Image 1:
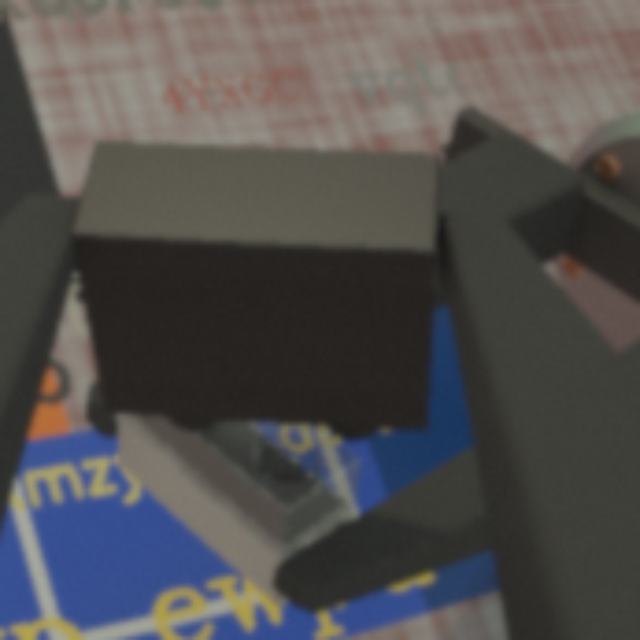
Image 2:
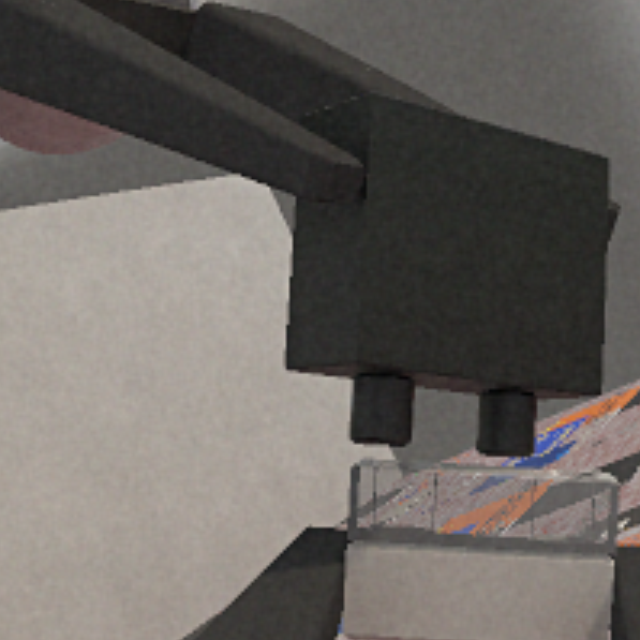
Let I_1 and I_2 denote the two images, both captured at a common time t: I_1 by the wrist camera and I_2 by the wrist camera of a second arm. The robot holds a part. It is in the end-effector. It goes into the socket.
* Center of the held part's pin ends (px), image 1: (274, 415)
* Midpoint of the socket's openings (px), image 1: (235, 411)
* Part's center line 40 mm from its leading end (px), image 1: (260, 218)
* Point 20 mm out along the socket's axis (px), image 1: (238, 311)
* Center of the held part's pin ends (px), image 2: (444, 450)
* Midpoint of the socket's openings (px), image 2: (485, 469)
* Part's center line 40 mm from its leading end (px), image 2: (459, 164)
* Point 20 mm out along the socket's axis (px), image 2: (493, 323)
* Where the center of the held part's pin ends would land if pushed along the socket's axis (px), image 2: (443, 467)
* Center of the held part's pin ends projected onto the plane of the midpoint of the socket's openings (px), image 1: (273, 427)

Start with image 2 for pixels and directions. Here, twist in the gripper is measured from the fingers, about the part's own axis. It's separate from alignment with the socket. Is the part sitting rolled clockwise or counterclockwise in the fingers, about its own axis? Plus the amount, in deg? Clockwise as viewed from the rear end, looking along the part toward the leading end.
Clockwise, 5°

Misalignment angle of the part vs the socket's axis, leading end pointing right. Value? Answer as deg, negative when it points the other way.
0

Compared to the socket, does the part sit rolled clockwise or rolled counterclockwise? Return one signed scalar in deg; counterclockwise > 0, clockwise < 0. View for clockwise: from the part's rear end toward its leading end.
40

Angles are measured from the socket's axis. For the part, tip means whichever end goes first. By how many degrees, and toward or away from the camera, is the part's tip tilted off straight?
7 degrees, toward the camera.

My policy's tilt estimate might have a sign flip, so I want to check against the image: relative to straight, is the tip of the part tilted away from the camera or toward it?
The tip is tilted toward the camera.

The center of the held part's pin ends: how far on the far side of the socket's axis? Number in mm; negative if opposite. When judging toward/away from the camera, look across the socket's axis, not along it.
-1.9

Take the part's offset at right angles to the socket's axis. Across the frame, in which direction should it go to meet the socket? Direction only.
right
